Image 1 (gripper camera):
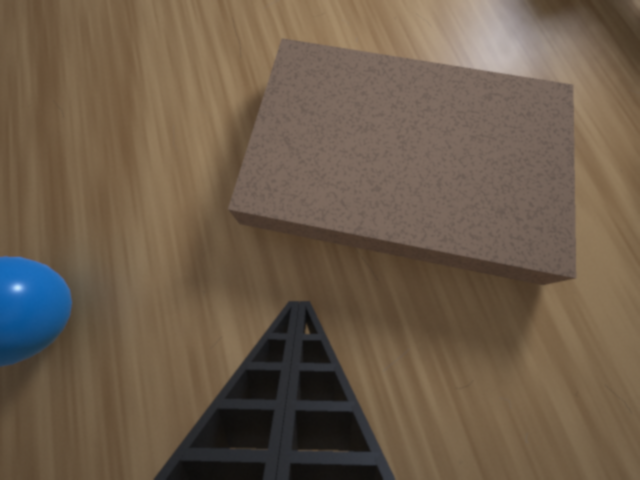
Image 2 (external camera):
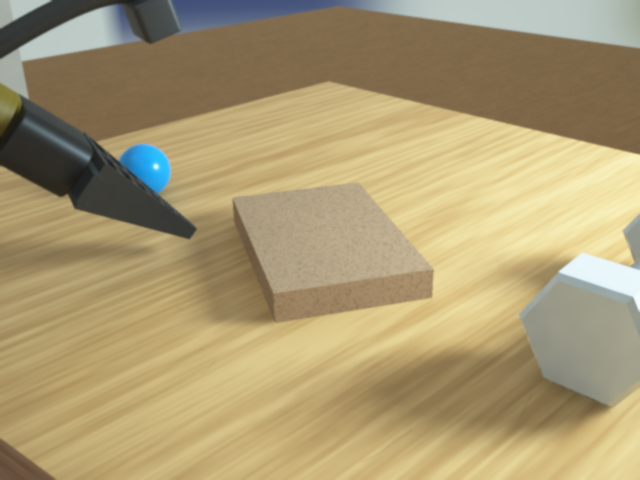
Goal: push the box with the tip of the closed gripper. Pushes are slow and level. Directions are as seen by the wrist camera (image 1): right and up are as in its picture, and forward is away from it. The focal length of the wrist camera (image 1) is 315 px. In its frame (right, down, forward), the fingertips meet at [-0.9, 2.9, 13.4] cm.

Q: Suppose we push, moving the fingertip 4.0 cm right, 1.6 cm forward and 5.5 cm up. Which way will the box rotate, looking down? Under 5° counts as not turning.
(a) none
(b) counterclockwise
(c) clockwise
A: a

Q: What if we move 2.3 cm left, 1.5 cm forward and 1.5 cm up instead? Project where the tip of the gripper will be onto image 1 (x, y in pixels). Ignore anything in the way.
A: [252, 269]

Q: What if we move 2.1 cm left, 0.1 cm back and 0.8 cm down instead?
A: [249, 329]
